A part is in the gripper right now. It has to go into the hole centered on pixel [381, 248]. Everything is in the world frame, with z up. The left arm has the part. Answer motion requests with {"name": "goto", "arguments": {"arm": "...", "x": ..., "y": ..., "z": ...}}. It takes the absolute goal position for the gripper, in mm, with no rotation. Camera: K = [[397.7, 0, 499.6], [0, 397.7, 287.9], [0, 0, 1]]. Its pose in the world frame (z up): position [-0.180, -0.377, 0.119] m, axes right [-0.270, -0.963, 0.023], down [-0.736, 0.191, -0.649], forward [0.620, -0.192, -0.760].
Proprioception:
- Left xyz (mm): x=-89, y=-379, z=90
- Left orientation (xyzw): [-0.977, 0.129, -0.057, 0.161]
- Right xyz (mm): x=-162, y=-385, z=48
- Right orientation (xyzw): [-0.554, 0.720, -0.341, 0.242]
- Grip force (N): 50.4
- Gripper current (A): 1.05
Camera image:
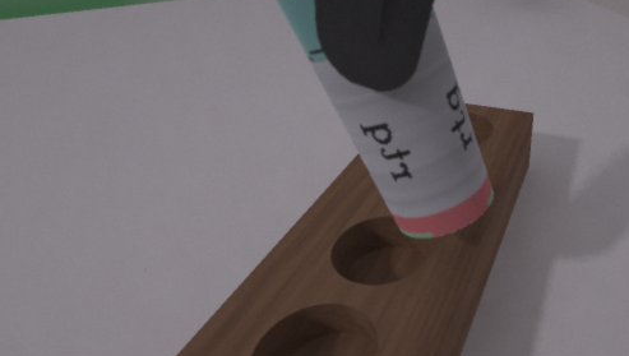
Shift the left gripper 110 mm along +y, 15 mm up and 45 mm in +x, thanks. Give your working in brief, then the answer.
Now at x=-89, y=-379, z=90
Move by x=45, y=110, z=15
x: -89 + 45 = -44
y: -379 + 110 = -269
z: 90 + 15 = 105
Answer: {"name": "goto", "arguments": {"arm": "left", "x": -44, "y": -269, "z": 105}}
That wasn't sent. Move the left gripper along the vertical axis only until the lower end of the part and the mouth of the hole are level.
{"name": "goto", "arguments": {"arm": "left", "x": -89, "y": -379, "z": 75}}
